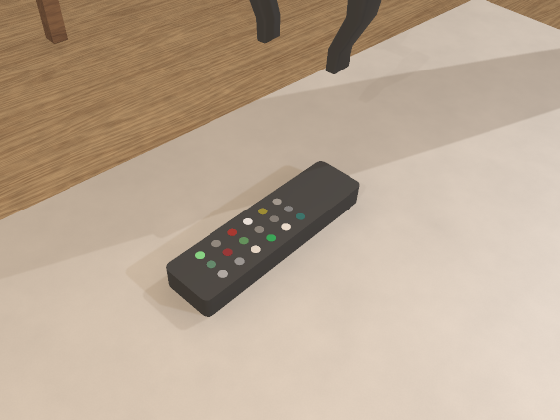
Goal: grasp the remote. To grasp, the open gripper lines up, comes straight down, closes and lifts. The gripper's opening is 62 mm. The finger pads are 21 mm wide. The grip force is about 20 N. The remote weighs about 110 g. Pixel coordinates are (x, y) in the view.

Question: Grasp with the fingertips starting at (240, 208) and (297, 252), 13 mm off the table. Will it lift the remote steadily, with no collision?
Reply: Yes.
